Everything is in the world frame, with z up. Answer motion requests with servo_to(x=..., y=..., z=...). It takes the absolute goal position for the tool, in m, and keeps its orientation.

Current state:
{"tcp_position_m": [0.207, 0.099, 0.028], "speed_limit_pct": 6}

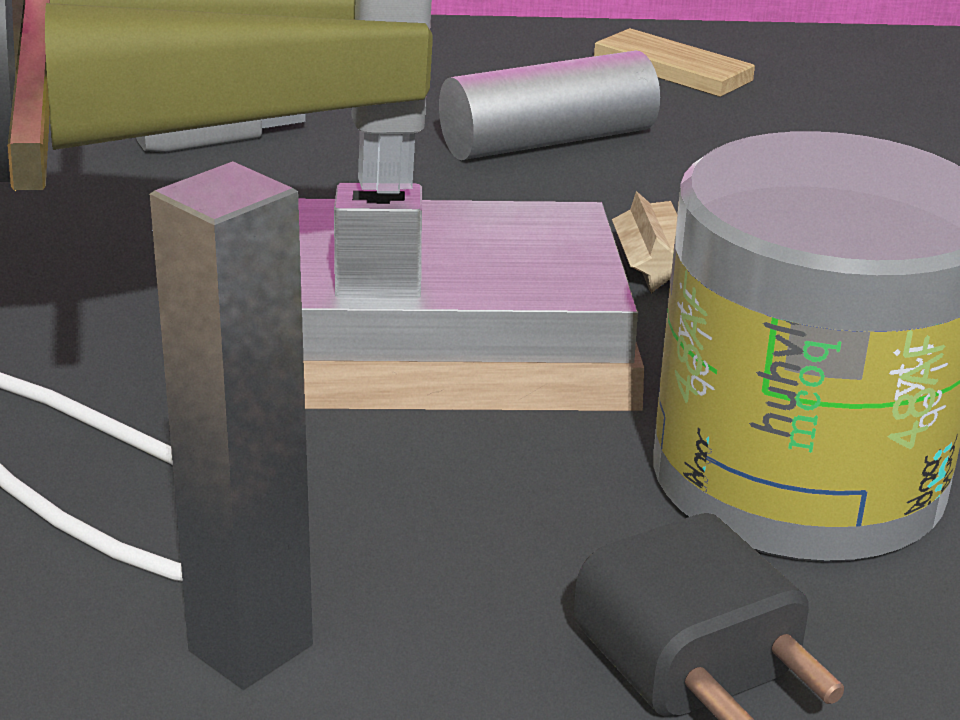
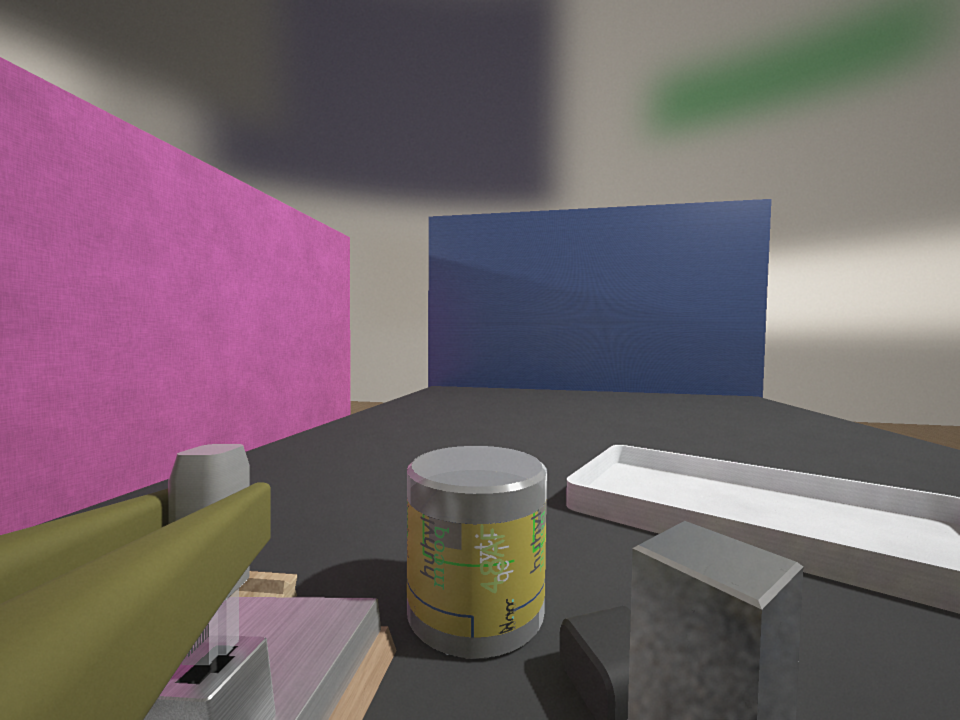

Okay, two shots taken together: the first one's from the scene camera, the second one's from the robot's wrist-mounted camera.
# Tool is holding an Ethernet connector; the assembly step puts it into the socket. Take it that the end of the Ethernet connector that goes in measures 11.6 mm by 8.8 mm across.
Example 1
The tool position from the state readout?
[0.207, 0.099, 0.028]

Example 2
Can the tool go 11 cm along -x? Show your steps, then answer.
Now at [0.207, 0.099, 0.028]
Move by [-0.110, 0.000, 0.000]
x: 0.207 - 0.110 = 0.097
y: 0.099 + 0.000 = 0.099
z: 0.028 + 0.000 = 0.028
So: servo_to(x=0.097, y=0.099, z=0.028)
